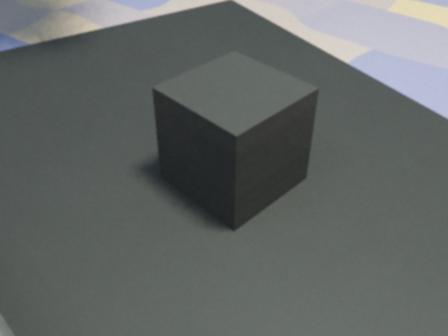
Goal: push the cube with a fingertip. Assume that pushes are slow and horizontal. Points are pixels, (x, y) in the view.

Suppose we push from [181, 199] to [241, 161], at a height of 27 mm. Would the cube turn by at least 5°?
Yes.
